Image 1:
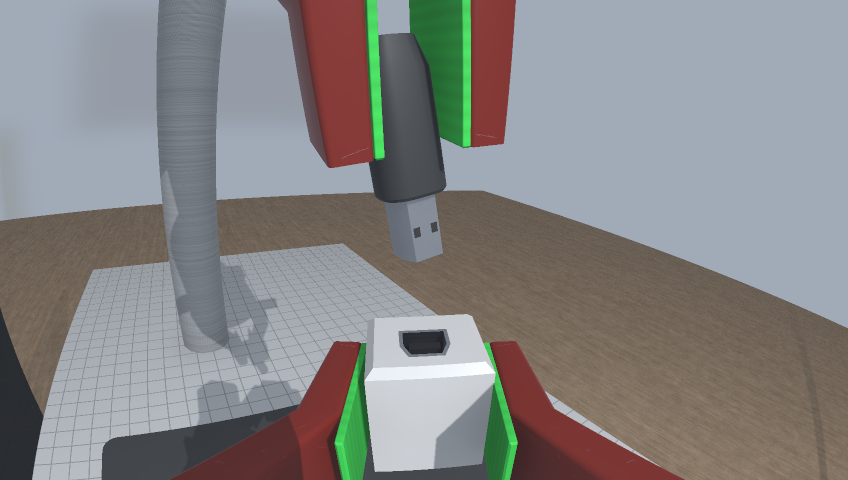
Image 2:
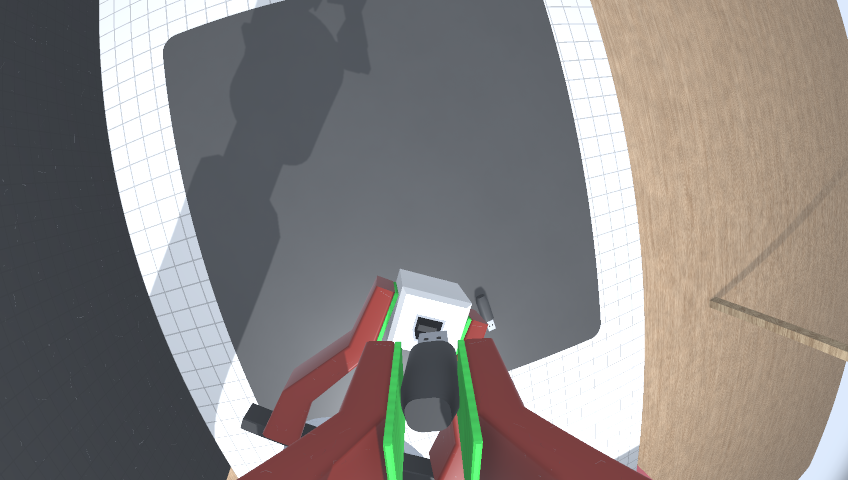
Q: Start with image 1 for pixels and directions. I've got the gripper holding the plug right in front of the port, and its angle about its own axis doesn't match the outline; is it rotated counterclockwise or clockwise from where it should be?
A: It's rotated 24° counterclockwise from where it should be.

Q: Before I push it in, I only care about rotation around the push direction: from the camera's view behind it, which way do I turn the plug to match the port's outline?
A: Clockwise

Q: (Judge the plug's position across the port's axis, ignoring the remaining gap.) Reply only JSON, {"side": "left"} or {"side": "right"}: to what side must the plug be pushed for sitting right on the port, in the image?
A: {"side": "right"}

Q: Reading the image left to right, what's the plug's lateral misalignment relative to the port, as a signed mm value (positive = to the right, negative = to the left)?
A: -0.9 mm

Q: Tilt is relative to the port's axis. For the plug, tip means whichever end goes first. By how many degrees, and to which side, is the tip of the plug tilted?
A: 9° to the right

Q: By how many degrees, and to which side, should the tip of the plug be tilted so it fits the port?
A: 9° to the left

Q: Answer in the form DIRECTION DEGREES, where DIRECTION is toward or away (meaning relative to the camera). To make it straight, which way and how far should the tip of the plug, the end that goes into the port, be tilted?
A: toward 2

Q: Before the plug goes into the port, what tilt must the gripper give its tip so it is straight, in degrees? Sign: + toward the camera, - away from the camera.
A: +2°

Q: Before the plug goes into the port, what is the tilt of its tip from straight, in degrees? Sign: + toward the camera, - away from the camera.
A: -2°

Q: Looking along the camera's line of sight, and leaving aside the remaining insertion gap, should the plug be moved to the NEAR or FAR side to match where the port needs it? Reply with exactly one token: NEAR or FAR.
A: NEAR
